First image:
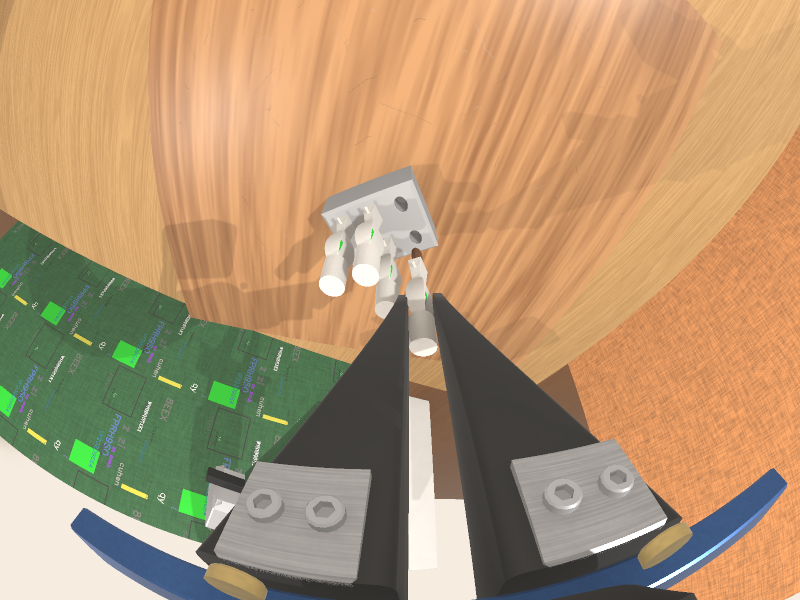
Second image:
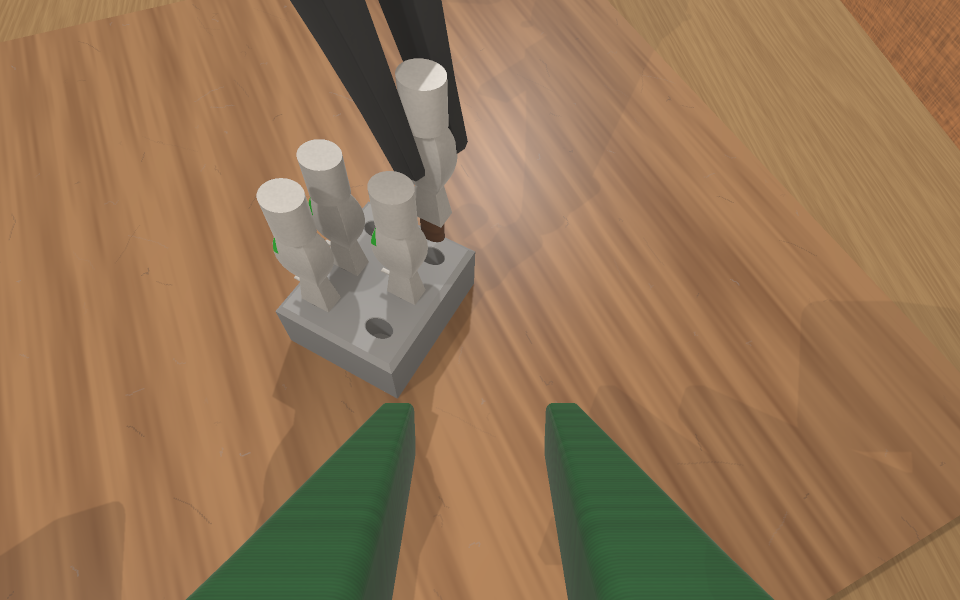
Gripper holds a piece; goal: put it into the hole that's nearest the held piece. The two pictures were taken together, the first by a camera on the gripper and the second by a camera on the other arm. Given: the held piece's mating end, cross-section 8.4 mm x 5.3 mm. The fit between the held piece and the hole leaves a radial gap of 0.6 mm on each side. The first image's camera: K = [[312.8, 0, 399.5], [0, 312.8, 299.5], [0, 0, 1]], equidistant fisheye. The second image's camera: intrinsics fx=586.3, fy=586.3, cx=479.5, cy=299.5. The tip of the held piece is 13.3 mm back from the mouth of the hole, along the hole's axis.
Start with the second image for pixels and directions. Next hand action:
Shift the piece 1.0 mm to the left and 1.2 mm further from the camera. Then push it straight in.
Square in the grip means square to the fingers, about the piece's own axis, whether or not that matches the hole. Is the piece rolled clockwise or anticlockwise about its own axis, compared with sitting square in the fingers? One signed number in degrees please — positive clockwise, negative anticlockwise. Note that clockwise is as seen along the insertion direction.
-17
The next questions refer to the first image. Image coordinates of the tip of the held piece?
[416, 253]
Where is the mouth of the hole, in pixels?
[415, 237]
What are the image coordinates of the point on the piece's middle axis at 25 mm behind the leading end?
[419, 284]
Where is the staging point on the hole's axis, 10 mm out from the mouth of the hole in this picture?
[416, 247]
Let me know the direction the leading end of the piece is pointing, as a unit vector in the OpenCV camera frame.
[0.00, -0.70, 0.71]
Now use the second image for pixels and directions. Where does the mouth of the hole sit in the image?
[431, 255]
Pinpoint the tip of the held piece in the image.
[433, 234]
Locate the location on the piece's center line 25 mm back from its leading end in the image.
[429, 182]
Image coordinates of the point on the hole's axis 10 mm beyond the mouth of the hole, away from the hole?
[430, 238]
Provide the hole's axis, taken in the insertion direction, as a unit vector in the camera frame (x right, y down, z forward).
[-0.03, 0.51, 0.86]
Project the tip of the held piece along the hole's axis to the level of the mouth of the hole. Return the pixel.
[434, 258]
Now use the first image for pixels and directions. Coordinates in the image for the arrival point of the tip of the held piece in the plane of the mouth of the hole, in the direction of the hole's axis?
[415, 239]
